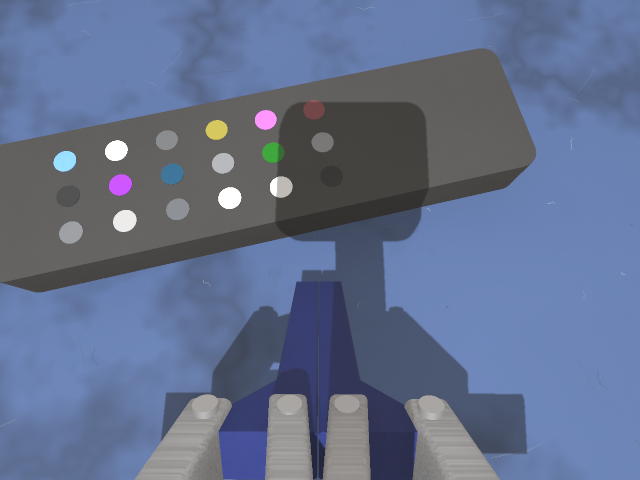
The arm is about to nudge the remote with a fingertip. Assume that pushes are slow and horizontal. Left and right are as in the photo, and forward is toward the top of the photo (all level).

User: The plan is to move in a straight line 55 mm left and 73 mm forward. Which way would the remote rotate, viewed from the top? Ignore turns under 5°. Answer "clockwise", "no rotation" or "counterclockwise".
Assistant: clockwise

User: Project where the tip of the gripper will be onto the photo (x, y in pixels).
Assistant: (156, 85)
